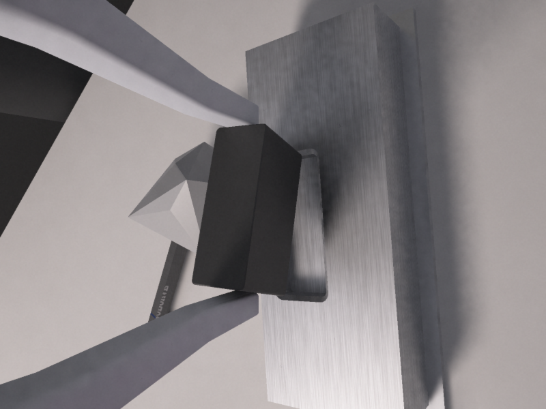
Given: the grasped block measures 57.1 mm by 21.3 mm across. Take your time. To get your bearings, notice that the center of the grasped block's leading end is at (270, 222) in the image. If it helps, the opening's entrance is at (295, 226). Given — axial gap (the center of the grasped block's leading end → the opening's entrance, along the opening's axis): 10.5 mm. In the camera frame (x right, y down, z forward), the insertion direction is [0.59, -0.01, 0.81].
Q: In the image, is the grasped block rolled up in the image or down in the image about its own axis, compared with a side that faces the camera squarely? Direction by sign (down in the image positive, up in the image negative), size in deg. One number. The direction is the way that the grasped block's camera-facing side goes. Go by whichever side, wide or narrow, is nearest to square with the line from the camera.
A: -19

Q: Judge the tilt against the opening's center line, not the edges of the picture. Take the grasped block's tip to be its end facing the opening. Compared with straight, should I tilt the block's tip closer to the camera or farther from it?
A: Closer to the camera.

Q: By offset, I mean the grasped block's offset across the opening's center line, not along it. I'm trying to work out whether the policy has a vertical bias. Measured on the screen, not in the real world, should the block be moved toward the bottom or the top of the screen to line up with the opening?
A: Bottom

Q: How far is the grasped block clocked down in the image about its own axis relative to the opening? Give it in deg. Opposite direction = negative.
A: 4

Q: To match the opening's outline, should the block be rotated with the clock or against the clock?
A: against

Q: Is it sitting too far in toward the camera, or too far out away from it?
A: Too far out away from it

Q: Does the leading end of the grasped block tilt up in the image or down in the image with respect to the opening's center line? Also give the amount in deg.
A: 14° down

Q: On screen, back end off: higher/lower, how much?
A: Higher, 14°
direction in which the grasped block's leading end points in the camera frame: [0.46, 0.24, 0.86]
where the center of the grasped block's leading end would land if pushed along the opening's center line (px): (285, 221)
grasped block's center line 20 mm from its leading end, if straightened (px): (237, 223)
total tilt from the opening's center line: 16°
